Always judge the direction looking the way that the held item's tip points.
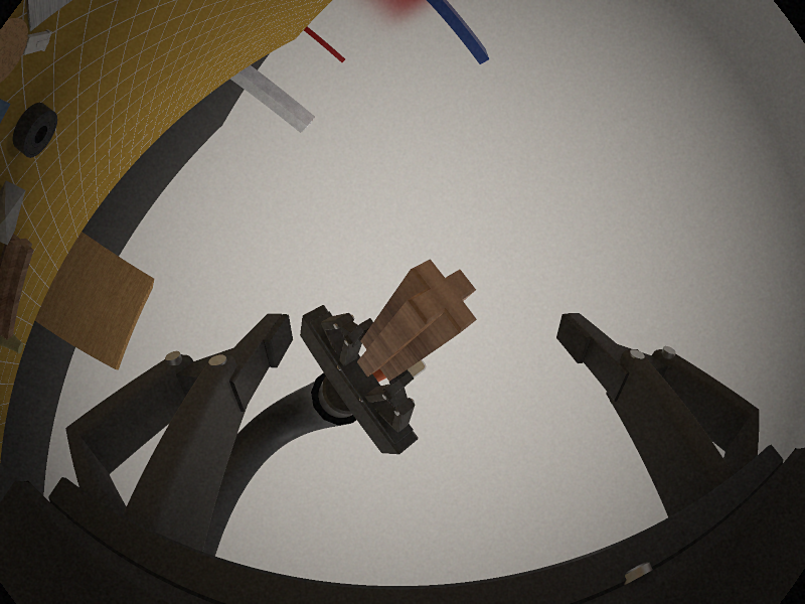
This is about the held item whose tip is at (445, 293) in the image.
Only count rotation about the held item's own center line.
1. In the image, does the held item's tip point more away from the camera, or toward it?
Toward
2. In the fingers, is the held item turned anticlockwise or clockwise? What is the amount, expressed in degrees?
0 degrees
